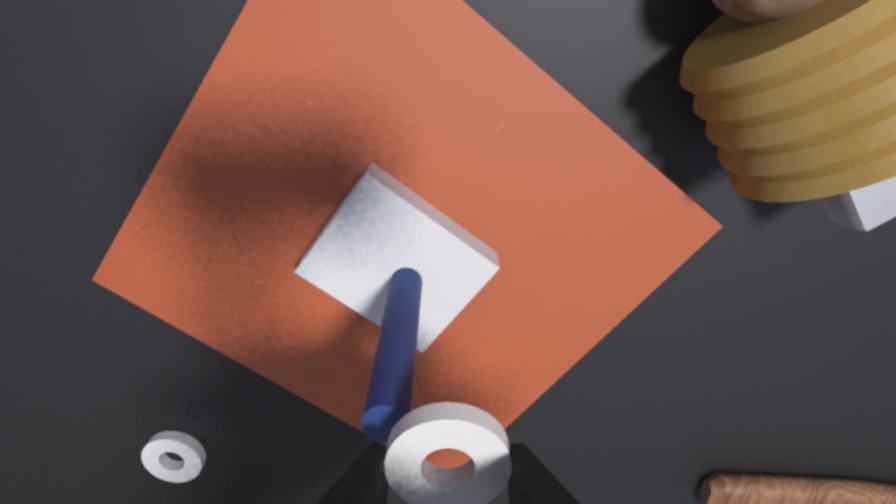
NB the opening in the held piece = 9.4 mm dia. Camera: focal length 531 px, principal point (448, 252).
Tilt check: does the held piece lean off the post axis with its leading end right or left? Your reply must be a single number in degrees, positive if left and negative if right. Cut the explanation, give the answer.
0
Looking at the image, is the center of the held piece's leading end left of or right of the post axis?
right
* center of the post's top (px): (385, 424)
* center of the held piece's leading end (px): (448, 448)
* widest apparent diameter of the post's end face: 48 px
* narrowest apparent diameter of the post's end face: 37 px
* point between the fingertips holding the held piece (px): (448, 465)
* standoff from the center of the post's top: 5.0 mm
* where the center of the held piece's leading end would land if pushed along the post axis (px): (448, 428)
